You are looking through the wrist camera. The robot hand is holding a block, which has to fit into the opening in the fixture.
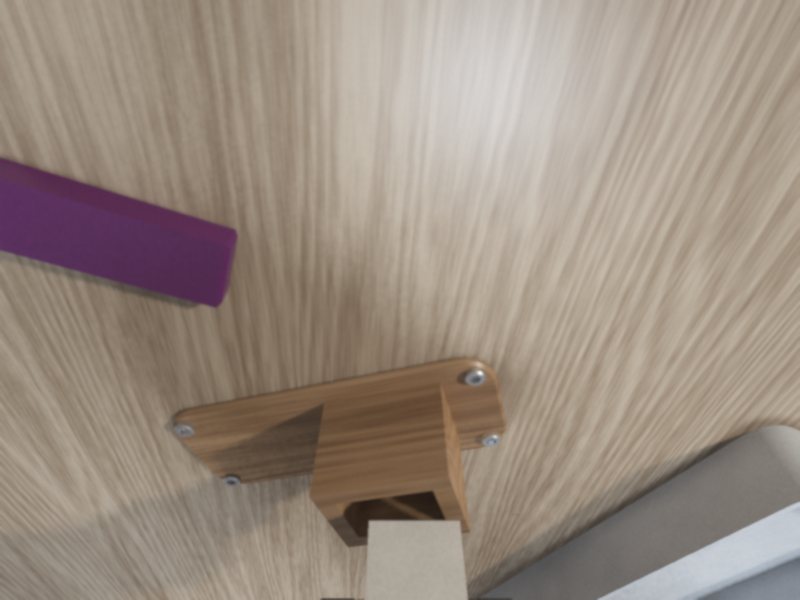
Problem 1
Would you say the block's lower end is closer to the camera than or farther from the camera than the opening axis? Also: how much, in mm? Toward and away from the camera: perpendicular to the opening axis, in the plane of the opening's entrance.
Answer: Farther, 2.7 mm

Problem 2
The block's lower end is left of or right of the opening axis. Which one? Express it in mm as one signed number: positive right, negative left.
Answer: 4.8

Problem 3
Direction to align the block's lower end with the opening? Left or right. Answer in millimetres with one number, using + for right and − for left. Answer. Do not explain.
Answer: -4.8

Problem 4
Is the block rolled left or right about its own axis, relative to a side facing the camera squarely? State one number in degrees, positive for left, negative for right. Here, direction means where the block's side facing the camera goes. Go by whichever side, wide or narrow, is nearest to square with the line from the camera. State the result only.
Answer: -2

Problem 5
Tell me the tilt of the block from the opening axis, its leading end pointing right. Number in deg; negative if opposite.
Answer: 0

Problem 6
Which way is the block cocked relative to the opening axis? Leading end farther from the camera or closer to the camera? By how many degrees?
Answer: 0°

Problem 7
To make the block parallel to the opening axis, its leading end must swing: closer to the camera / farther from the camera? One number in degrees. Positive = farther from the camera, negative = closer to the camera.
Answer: 0

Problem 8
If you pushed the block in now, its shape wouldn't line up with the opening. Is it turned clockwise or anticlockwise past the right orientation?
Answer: It's turned clockwise past it.

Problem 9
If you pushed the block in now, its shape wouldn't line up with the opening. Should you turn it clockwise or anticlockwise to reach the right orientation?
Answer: Turn it anticlockwise.
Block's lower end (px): [413, 535]
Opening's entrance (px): [393, 515]
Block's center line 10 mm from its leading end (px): [414, 581]
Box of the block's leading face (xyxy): [369, 520, 459, 549]
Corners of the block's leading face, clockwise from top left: [369, 520], [459, 520], [454, 549], [371, 549]
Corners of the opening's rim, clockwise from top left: [334, 504], [432, 490], [448, 526], [358, 537]
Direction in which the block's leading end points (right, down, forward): [0.00, -0.62, 0.78]
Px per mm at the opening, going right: 4.2
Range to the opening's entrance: 12.2 cm

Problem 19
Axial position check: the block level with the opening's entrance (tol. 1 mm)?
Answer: No
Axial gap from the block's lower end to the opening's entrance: 3.4 mm
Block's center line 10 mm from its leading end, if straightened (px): [414, 581]
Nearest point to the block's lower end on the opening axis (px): [393, 529]
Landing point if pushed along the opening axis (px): [413, 521]
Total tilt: 0°
